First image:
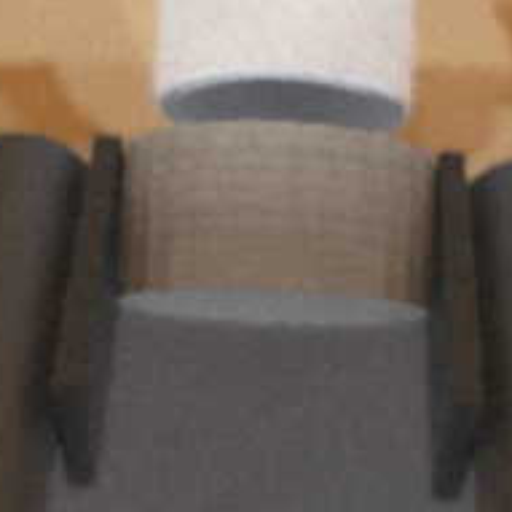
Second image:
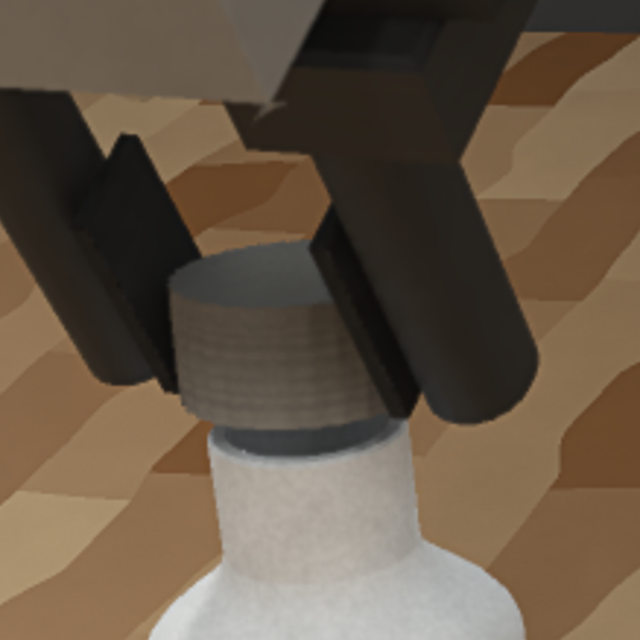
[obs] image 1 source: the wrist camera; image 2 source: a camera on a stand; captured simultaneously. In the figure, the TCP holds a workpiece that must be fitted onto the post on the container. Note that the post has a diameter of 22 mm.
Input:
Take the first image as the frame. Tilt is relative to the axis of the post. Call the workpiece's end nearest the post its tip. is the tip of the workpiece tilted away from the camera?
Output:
no
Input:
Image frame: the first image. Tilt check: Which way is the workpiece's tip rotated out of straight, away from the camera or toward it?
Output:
The tip is rotated 4° toward the camera.
